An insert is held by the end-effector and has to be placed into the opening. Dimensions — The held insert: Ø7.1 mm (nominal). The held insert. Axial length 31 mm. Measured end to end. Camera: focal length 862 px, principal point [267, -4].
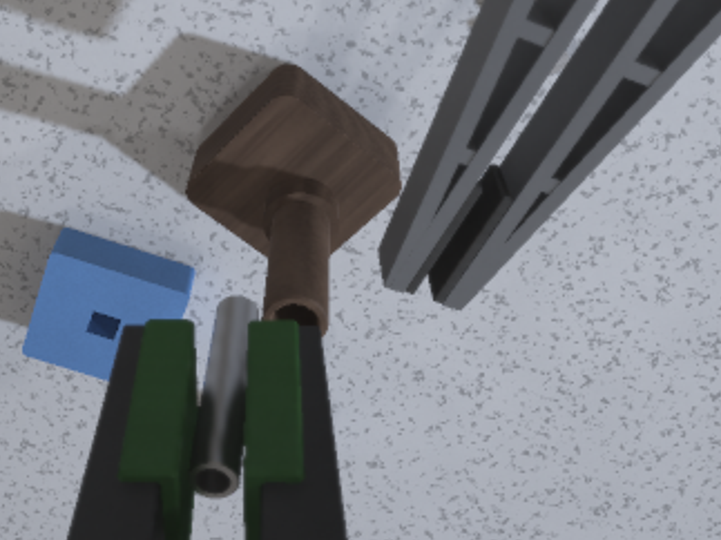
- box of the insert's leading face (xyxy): [216, 295, 259, 328]
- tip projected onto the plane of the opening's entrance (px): [243, 271]
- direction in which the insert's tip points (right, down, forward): [0.07, -0.39, 0.92]
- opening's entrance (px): [294, 323]
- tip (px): [237, 312]
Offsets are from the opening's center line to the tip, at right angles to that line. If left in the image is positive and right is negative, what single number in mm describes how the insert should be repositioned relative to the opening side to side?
-10.1 mm
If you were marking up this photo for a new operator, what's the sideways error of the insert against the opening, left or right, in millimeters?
Left, 10.1 mm
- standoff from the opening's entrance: 10.0 mm
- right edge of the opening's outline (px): [318, 326]
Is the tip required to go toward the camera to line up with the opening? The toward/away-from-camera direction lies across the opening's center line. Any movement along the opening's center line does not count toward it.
no
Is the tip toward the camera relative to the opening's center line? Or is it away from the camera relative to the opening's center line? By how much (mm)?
10.5 mm toward
